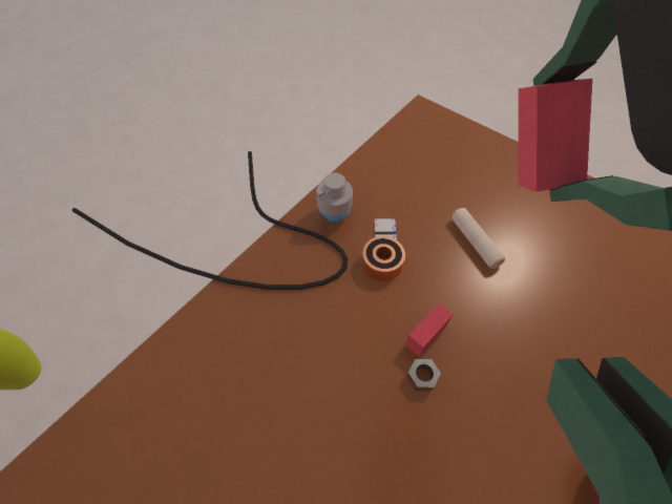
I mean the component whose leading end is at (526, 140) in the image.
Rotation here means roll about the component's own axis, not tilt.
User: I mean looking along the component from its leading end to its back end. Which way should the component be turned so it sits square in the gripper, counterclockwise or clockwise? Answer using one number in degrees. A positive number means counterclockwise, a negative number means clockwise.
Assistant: 19.4

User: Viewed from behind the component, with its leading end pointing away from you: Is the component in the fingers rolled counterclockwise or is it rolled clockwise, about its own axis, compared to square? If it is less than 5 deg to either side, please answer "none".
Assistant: counterclockwise

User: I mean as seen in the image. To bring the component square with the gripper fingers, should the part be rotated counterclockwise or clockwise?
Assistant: counterclockwise
